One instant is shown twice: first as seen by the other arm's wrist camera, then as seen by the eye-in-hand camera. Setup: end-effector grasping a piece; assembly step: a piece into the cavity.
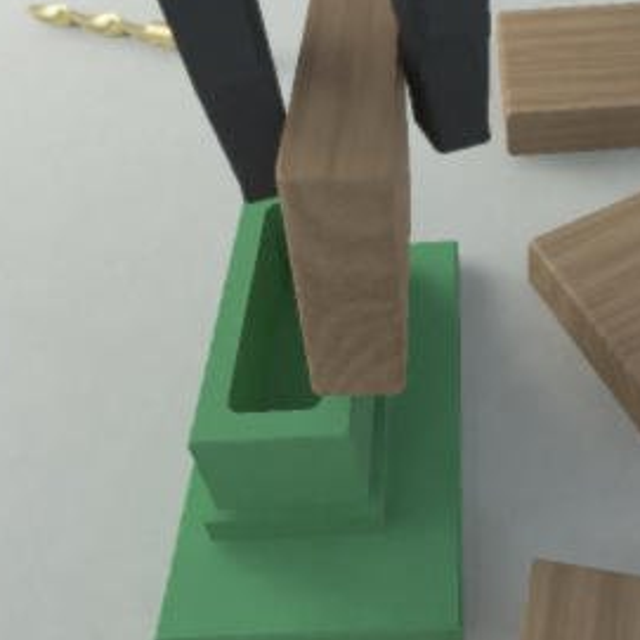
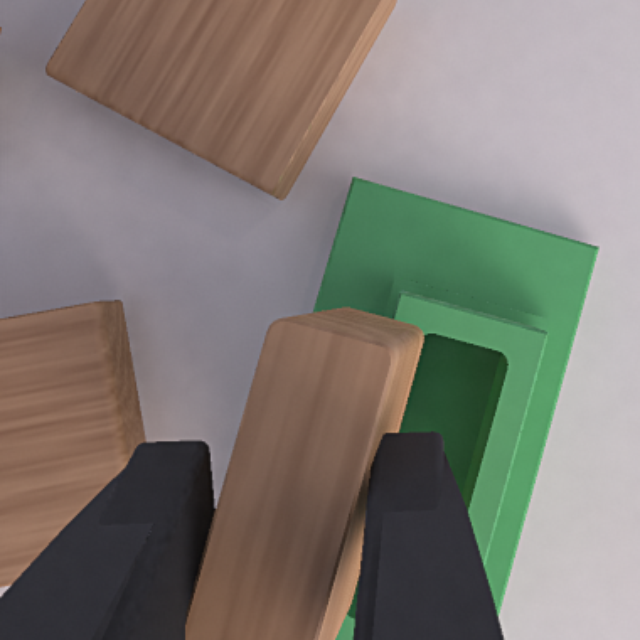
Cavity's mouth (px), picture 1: x=291, y=295
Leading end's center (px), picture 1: x=366, y=283
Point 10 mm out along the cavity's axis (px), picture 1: x=279, y=255
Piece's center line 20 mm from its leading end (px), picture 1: x=358, y=194
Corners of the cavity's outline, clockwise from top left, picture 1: x=267, y=203, x=344, y=199, x=321, y=409, x=224, y=414
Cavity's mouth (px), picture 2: x=427, y=482
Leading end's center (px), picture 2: x=342, y=458
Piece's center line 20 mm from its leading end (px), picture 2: x=318, y=487
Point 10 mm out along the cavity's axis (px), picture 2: x=426, y=496
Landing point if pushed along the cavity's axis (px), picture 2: x=344, y=455
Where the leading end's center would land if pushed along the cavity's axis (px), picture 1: x=369, y=295
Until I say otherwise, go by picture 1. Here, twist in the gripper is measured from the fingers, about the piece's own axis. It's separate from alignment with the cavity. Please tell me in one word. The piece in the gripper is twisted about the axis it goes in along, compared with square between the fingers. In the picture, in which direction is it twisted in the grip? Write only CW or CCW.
CW
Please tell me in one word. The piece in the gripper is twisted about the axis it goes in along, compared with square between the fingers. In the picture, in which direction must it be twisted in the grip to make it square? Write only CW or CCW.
CCW
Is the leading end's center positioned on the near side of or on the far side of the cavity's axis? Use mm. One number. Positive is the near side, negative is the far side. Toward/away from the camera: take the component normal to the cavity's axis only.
4.4
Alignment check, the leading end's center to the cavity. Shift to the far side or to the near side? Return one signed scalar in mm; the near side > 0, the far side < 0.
-4.4
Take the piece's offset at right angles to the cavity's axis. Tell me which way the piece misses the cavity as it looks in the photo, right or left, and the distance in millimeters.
Right, 12.5 millimeters
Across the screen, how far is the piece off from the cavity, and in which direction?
12.5 mm to the right
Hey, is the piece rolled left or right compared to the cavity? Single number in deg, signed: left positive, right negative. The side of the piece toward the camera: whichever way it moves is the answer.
-1
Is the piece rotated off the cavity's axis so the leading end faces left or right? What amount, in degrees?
4 degrees left
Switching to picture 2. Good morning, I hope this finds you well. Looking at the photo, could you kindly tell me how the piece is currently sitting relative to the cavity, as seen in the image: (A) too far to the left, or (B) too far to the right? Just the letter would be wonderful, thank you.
A
